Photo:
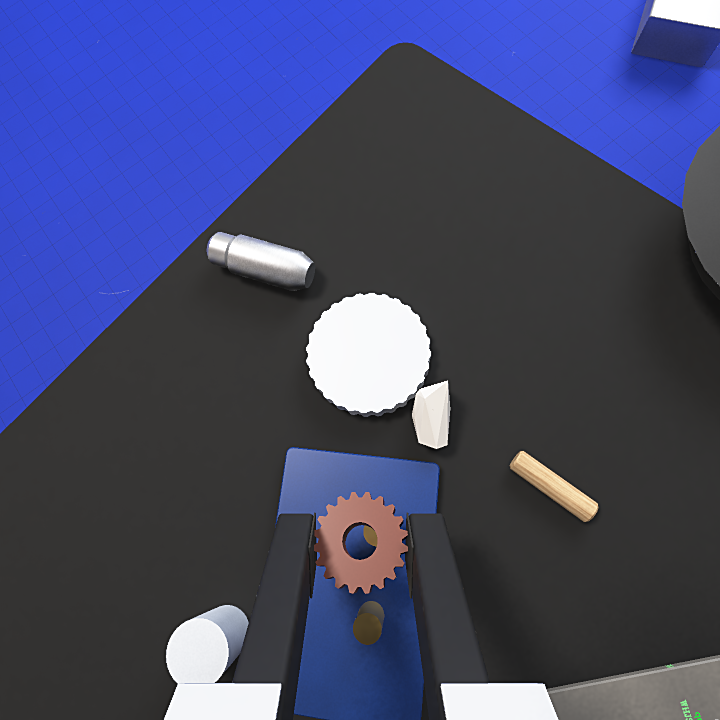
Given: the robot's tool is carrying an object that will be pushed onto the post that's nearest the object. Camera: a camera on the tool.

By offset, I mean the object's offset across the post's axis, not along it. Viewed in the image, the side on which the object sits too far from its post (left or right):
Left
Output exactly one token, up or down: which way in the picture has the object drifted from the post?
down
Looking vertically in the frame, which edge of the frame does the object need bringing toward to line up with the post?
The top edge
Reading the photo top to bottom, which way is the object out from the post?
Toward the bottom
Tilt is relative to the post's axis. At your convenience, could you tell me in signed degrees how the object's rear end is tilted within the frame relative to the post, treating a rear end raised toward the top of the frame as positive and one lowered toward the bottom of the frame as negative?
+9°
